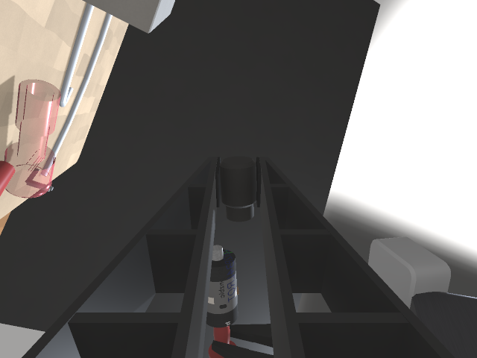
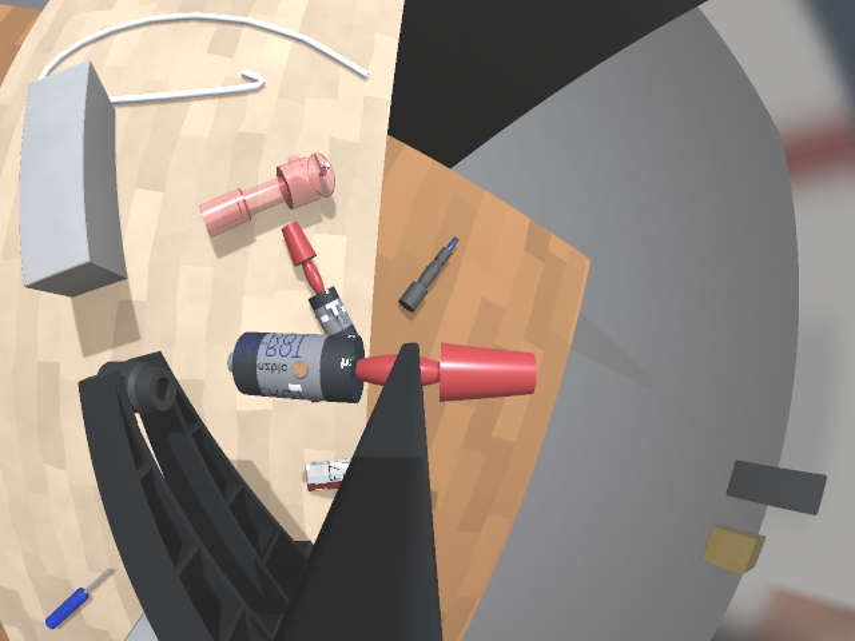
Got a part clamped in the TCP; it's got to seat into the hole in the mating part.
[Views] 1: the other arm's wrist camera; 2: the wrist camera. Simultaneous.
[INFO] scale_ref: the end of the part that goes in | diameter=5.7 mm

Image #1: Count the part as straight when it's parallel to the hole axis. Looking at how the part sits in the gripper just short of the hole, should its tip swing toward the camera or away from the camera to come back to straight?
Its tip should swing 4° toward the camera.
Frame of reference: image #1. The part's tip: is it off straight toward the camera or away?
Away, by 4°.
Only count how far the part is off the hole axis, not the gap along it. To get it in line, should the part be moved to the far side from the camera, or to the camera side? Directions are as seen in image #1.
To the camera side, 4.9 mm.
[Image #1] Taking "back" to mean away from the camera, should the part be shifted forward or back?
forward
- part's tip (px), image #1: (216, 247)
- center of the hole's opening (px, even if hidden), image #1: (239, 215)
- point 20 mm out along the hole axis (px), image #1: (241, 257)
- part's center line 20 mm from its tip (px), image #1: (218, 287)
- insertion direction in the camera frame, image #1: [-0.04, -0.94, -0.33]
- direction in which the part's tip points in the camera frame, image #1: [-0.04, -0.96, -0.26]
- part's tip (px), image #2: (232, 362)
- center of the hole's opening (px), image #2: (163, 389)
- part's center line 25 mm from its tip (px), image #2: (317, 367)
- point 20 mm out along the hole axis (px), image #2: (221, 391)
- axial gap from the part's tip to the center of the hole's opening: 17.5 mm
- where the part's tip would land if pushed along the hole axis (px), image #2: (184, 362)
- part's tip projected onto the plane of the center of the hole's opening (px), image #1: (213, 212)
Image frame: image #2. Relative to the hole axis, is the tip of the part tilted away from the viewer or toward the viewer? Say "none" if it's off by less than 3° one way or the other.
none
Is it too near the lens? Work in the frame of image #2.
No
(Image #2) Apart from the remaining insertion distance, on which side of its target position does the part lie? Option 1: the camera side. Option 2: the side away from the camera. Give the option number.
2
